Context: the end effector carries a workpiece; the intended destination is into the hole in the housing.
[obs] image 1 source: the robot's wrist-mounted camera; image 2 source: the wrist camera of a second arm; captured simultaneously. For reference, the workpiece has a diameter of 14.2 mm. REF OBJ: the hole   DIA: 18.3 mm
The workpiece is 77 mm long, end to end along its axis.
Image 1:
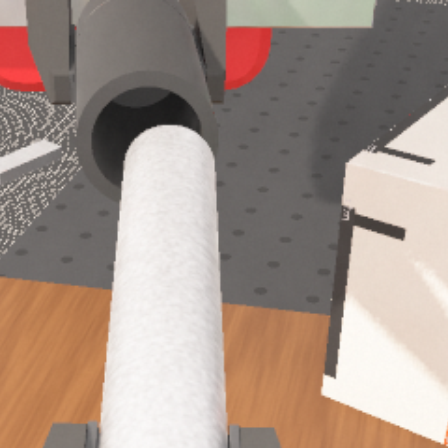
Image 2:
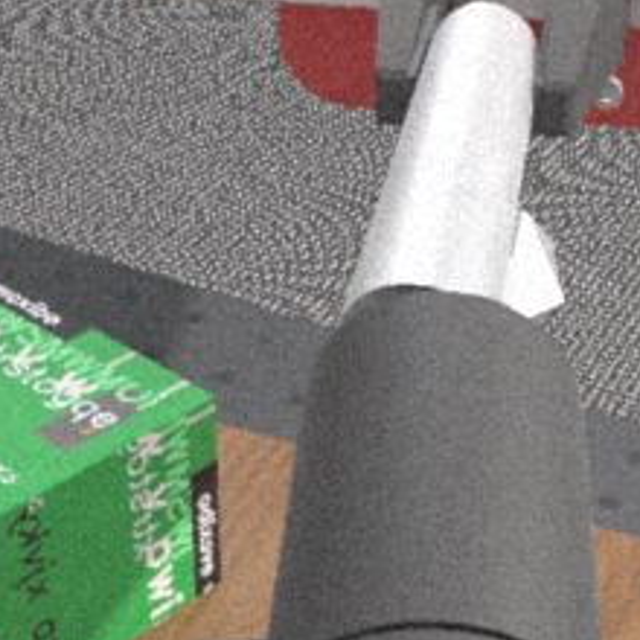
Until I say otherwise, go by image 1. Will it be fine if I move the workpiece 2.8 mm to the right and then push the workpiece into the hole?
No. That move goes the wrong way. Tilt the workpiece's rear end 5.3° to the right and 2.2° toward the viewer, pivoting on its leading end. Shift the workpiece 2.8 mm to the left. Then slide it straight in.
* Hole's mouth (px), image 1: [147, 142]
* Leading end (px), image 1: [169, 167]
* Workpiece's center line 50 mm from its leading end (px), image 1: [164, 374]
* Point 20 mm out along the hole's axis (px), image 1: [155, 199]
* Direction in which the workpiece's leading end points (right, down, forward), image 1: [0.01, -0.70, 0.72]
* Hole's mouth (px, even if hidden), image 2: [442, 415]
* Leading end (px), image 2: [411, 356]
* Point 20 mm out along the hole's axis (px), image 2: [446, 293]
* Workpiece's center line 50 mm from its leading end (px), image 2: [464, 142]
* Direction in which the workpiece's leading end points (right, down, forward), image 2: [-0.11, 0.65, -0.76]
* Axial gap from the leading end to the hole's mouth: 9.1 mm
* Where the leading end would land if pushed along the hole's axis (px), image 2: [408, 415]
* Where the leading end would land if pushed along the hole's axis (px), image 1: [165, 143]
